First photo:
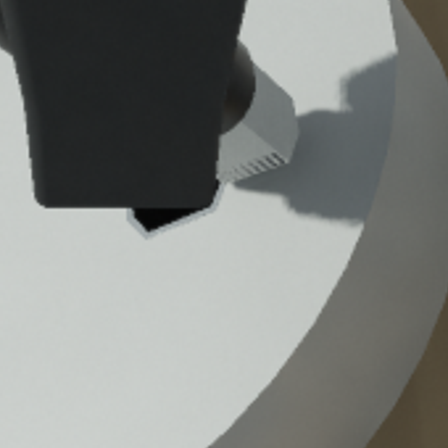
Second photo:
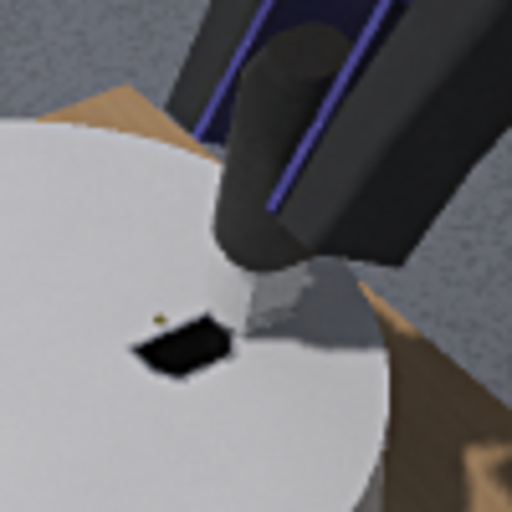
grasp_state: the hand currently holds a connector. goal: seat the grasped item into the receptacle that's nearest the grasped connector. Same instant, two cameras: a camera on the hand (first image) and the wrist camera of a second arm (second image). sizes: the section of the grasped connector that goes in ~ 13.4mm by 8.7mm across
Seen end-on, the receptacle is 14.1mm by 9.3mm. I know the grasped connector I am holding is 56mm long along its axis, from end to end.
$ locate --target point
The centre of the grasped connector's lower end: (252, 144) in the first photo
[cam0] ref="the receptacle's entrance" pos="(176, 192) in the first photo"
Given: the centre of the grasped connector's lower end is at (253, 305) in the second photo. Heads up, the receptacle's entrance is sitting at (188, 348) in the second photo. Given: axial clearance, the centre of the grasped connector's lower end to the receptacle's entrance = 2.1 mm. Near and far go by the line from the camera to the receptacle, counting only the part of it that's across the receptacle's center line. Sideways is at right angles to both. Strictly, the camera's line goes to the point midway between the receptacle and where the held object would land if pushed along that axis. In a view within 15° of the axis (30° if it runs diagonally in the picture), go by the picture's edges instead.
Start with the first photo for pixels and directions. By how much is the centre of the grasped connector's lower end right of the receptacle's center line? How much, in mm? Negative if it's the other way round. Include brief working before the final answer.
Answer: Bottom at (252, 144), receptacle at (176, 192)
Gap along the axis ≈ 2.1 mm
Pushed straight in, it lands at (259, 152)
Its miss has a component of 87.9 px right
Scale that way ≈ 7.46 px/mm
Offset = 87.9 / 7.46 = 11.8 mm
=> 11.8

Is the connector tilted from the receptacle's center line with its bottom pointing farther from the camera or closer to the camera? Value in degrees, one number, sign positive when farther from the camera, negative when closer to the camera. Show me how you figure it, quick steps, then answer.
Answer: If it were straight, the connector would be seen about 44° from end-on
It's seen about 33° from end-on
Its rear end leans 44 - 33 = 11° closer to the camera, so its bottom points farther from the camera
=> 11
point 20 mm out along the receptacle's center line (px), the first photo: (97, 113)
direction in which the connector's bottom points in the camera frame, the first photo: [0.52, 0.31, 0.79]
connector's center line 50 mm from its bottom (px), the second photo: (305, 80)
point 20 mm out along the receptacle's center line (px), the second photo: (187, 248)
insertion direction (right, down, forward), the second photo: [0.07, 0.83, 0.55]
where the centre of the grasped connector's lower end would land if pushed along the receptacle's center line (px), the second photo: (253, 315)
